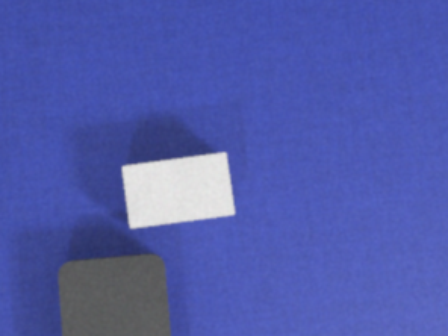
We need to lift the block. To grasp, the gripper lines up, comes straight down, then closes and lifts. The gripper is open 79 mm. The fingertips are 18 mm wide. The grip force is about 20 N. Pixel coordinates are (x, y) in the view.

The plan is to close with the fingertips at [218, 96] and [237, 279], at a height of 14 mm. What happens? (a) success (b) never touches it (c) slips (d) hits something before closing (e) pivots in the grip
a
